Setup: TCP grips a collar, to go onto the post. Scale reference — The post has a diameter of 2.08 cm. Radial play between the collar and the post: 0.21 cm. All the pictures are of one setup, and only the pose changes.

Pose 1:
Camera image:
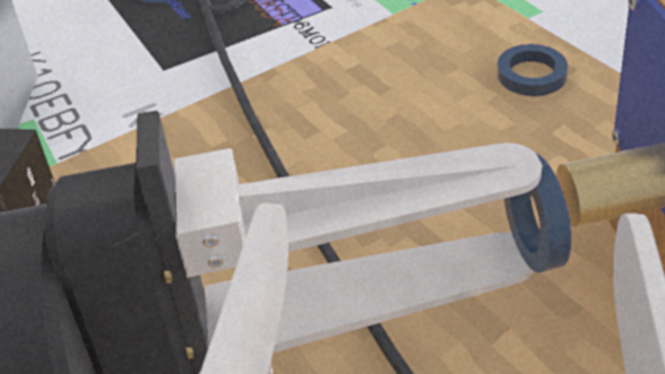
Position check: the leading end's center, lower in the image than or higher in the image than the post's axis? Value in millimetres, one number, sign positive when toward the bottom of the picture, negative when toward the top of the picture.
3
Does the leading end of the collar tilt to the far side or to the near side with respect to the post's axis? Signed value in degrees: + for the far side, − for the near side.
4
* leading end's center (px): (546, 209)

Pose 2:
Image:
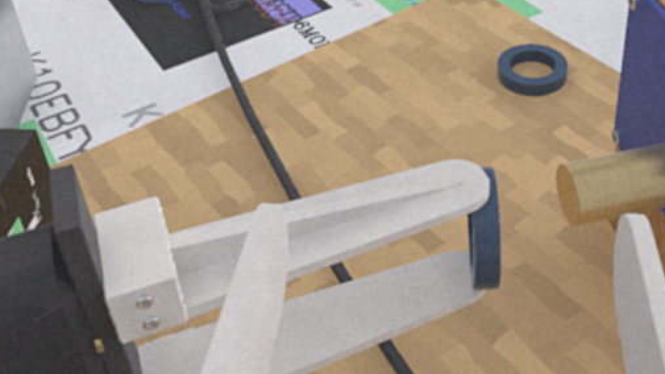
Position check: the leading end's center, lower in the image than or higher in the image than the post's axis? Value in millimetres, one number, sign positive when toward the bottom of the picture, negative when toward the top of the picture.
5
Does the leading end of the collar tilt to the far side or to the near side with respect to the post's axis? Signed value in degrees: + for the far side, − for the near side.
-9
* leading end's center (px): (495, 227)

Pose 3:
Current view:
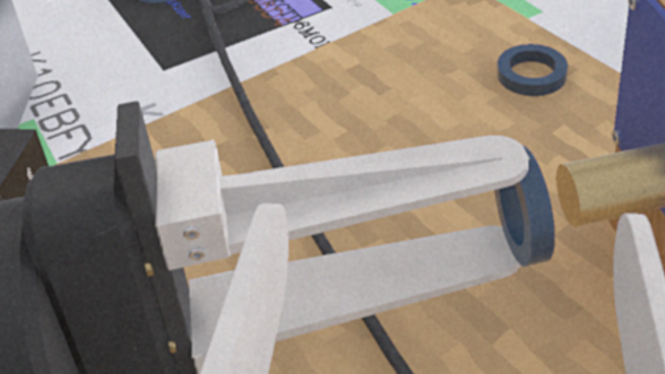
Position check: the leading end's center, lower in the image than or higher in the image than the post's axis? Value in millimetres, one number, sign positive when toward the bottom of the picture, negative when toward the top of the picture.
0
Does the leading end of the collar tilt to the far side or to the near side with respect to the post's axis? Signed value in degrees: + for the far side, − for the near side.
0
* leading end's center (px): (533, 202)

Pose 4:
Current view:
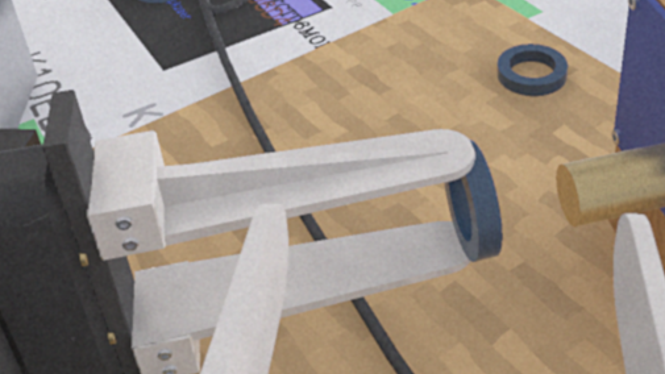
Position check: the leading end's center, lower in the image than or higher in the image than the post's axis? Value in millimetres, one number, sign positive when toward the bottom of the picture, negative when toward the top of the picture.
-5
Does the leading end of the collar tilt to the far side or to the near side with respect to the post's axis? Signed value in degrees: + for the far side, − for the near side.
1
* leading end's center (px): (482, 197)

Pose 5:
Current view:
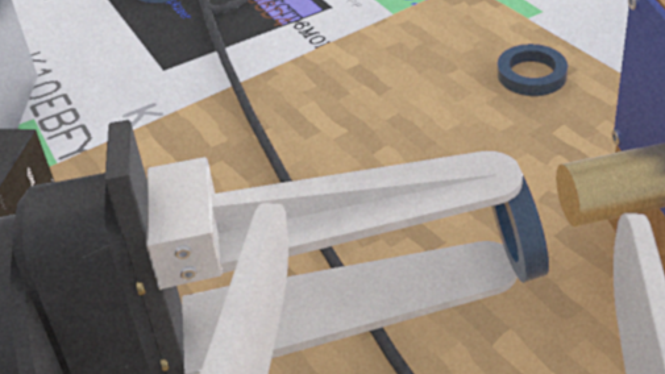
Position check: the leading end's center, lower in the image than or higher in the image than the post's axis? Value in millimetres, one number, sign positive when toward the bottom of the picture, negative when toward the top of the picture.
4
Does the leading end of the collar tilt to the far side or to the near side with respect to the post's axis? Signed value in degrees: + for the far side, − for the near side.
-5
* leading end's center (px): (528, 217)

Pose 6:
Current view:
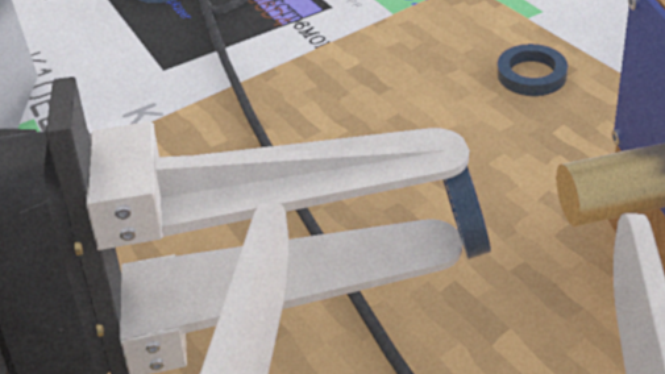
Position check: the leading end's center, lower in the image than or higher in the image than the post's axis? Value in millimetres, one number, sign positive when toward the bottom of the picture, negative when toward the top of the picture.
-6
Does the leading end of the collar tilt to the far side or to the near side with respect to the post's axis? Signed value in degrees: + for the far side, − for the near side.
-9
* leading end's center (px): (473, 194)

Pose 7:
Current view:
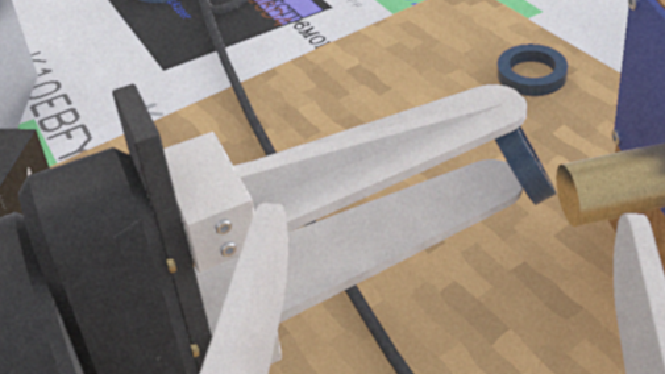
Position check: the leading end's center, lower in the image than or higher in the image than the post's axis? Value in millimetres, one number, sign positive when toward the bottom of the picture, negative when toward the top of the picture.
-19
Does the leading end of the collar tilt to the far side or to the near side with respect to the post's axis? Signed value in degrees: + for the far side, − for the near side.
-19
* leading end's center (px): (527, 142)

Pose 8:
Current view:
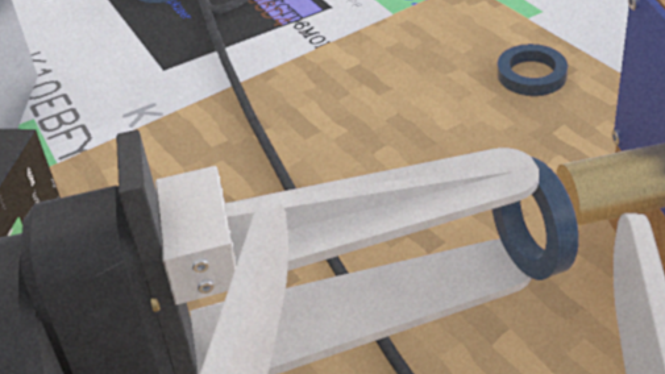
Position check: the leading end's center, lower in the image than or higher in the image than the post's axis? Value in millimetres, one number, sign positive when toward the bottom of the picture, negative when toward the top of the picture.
4
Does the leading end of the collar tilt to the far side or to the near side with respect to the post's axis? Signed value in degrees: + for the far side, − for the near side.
14
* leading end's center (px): (542, 214)
